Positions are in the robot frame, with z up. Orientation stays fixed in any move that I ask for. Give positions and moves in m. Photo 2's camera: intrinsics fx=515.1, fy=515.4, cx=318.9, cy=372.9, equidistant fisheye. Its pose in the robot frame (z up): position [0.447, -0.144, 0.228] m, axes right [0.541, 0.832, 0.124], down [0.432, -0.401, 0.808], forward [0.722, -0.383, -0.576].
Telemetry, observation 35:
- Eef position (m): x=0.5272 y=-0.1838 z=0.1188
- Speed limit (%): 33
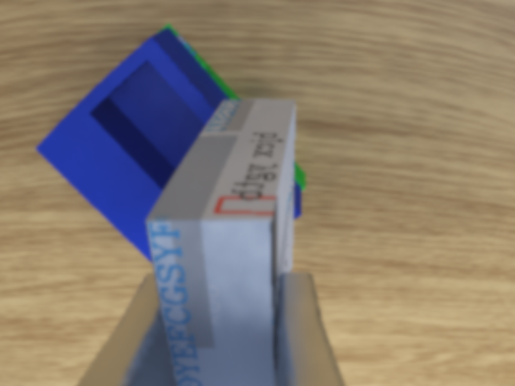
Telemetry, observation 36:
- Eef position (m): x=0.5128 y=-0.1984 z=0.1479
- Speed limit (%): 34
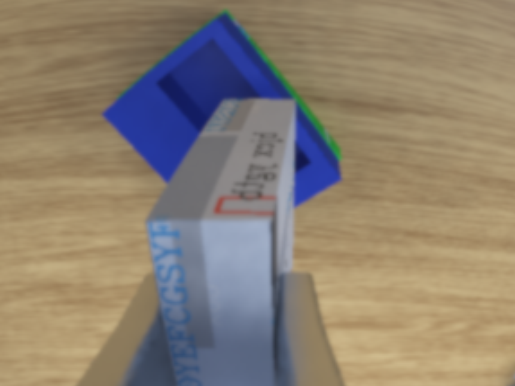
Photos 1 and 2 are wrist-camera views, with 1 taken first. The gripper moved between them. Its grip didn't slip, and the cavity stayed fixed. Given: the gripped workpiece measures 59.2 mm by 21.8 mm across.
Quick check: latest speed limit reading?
34%

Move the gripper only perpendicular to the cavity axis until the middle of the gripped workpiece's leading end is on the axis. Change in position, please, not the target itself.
x=-0.0137 y=-0.0071 z=-0.0026
